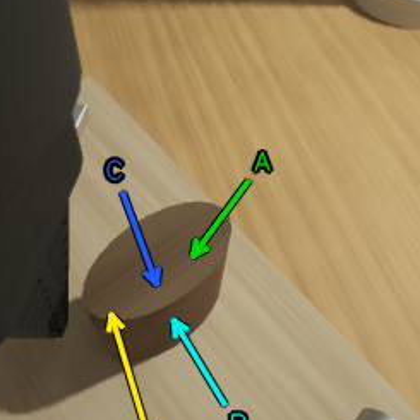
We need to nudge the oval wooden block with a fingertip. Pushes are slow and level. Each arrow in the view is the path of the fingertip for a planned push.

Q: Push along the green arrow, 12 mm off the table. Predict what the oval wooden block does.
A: It slides along with almost no turn.
